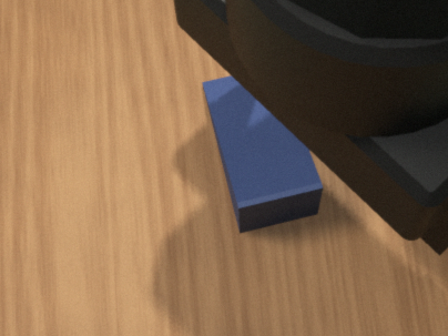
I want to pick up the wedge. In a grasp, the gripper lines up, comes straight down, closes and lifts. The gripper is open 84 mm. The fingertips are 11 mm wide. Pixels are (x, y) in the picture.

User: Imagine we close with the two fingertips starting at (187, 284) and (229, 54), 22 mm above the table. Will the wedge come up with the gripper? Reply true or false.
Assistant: false
